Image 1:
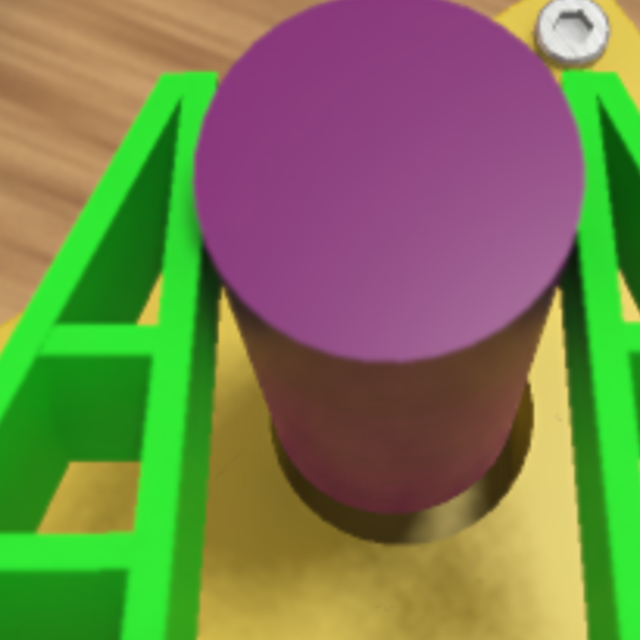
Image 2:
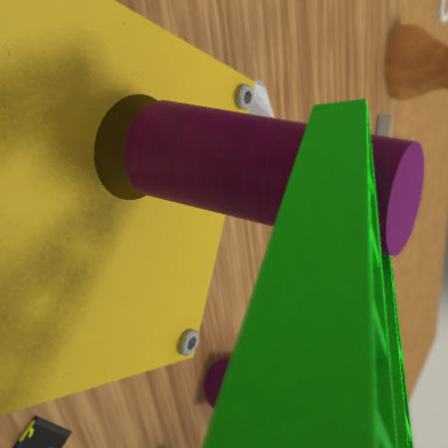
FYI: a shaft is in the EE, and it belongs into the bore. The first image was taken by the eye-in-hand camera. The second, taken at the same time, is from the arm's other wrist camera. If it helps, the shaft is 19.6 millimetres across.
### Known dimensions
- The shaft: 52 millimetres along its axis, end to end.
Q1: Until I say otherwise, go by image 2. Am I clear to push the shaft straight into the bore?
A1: Yes. It's lined up and straight, so slide it straight in.
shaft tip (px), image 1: [393, 391]
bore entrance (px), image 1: [401, 412]
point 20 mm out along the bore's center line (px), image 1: [403, 357]
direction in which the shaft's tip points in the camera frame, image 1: [0.00, 0.28, 0.96]
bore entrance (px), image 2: [137, 147]
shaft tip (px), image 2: [161, 149]
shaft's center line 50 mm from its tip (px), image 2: [395, 196]
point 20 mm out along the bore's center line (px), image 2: [218, 165]
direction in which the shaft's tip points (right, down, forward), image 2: [-0.92, -0.19, 0.34]
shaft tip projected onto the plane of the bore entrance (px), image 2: [137, 144]
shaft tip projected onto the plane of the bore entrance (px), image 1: [393, 407]

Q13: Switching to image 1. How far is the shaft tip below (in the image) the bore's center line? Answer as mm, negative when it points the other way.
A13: -0.5

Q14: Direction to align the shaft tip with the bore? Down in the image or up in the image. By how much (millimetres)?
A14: down, 0.5 mm
